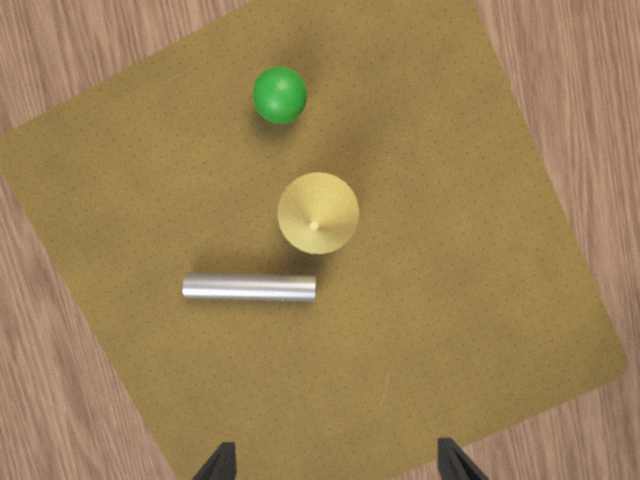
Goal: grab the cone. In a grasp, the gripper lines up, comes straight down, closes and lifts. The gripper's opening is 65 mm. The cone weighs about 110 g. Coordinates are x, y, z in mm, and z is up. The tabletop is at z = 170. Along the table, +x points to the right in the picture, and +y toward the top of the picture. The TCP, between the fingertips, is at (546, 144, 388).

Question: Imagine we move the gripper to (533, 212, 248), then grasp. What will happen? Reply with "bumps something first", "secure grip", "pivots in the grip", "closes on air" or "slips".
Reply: secure grip
